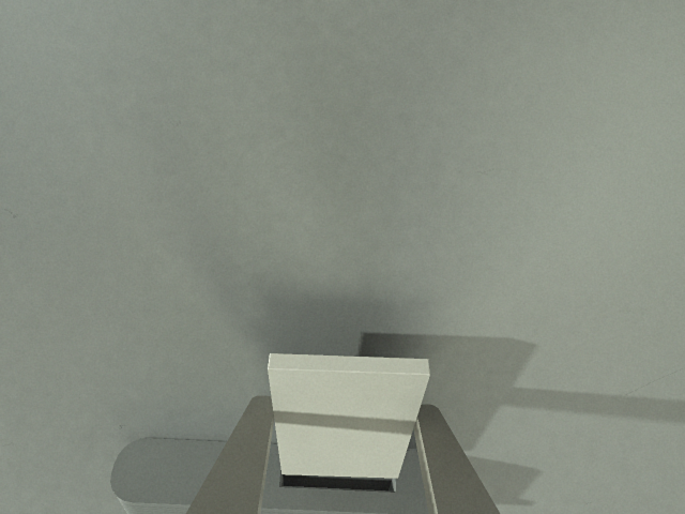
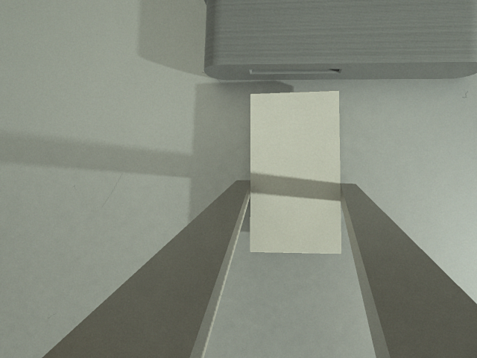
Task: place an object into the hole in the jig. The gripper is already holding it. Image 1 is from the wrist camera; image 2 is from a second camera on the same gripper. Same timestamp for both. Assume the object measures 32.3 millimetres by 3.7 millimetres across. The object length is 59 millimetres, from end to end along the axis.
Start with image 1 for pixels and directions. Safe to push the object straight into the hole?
Yes. It's lined up and straight, so push it straight in.
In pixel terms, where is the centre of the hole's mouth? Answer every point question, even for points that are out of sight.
(338,480)
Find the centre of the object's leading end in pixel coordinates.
(340,470)
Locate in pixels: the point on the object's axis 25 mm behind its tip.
(343,433)
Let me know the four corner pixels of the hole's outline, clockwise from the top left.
(282,471), (393,476), (394,490), (281,485)
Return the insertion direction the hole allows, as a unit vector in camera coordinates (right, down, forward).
[-0.07, 0.67, 0.74]
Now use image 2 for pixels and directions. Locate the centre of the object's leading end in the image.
(293,93)
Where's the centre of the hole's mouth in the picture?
(294,71)
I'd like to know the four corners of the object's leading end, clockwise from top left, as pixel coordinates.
(250,93), (338,90), (337,93), (251,96)
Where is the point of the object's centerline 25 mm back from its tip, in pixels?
(294,160)
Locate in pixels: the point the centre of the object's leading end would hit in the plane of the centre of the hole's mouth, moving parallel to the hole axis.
(294,71)
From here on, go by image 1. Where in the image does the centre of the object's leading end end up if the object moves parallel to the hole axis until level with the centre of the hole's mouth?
(338,481)
